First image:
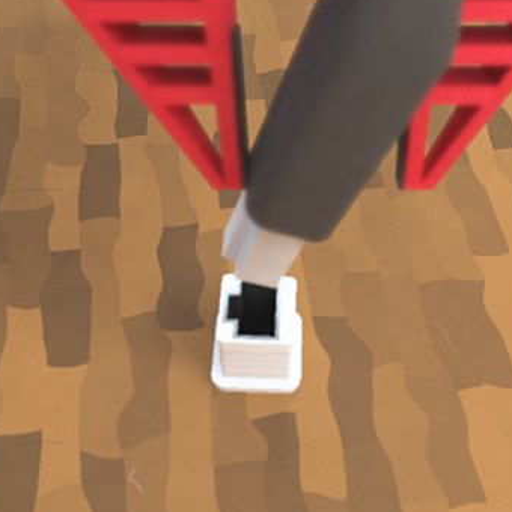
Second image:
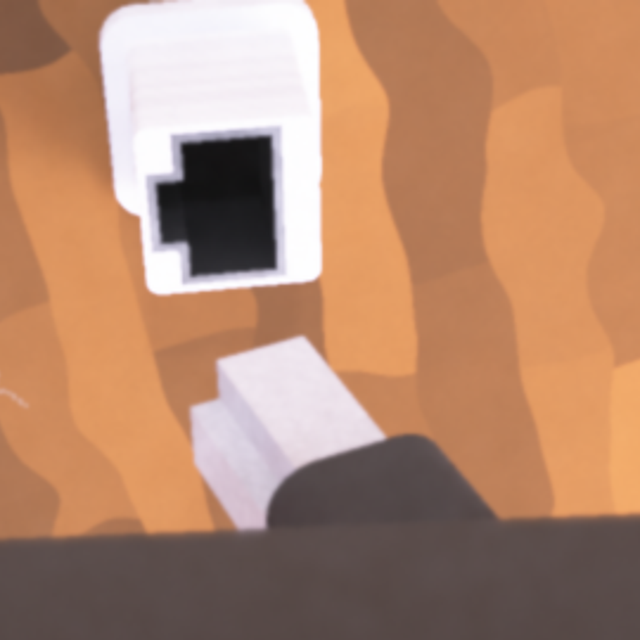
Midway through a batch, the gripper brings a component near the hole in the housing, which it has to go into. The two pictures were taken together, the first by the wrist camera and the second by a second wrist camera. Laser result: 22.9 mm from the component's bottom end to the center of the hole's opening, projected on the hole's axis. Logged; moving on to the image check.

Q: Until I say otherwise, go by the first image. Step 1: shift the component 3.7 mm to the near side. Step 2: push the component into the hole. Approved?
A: No. That move goes the wrong way. Swing the component's rear end 17.6 deg left, pivoting on its tip. Move the component 3.7 mm to the far side. Then push it straight in.
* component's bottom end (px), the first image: (256, 253)
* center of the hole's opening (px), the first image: (257, 308)
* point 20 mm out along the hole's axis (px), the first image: (257, 245)
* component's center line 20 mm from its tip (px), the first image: (302, 171)
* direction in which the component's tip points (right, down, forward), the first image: [-0.38, 0.47, 0.80]
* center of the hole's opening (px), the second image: (230, 207)
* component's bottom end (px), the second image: (262, 413)
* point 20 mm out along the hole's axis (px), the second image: (254, 348)
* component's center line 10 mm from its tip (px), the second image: (320, 492)
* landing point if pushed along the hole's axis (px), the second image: (233, 247)
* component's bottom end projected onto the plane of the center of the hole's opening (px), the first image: (257, 325)

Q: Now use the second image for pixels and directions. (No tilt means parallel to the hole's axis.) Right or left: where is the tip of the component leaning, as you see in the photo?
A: left

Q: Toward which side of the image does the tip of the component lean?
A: Left
